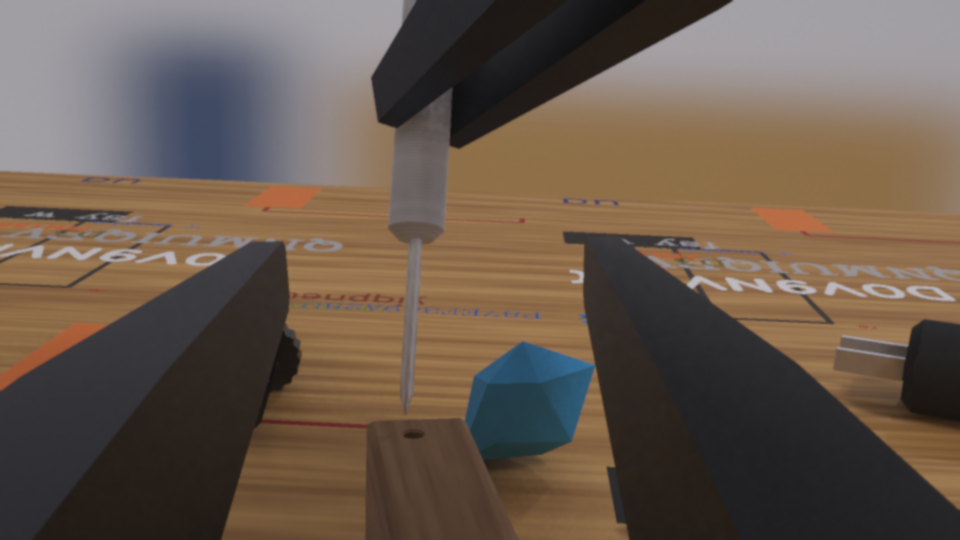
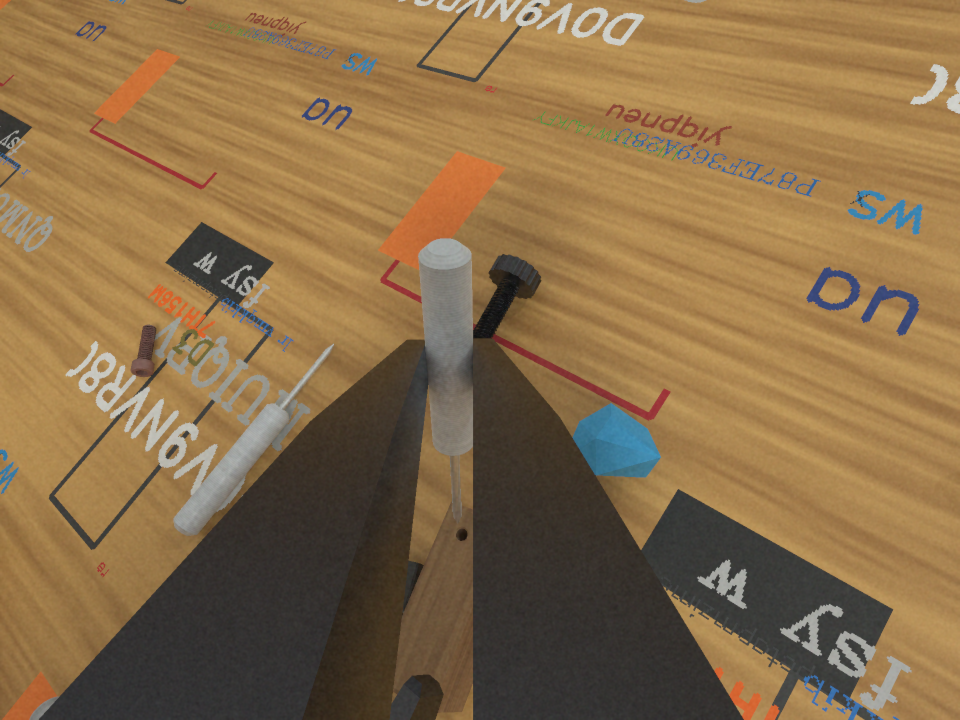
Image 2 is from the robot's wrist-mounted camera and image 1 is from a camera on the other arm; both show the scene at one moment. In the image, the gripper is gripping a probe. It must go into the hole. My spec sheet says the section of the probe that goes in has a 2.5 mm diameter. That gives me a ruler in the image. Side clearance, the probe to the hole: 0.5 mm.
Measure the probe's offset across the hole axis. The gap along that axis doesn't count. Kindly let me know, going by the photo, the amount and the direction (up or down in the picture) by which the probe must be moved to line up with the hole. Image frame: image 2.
Down, 2.6 mm
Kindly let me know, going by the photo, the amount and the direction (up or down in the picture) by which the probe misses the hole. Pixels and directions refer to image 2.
Up, 2.6 mm
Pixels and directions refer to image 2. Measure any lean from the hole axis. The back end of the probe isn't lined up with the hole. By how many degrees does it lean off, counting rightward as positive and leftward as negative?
+16°
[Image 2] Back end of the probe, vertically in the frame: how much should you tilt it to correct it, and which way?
22°, down
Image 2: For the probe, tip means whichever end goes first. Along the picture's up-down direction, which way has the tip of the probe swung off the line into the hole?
Downward
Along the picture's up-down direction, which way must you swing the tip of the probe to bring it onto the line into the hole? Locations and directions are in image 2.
Upward
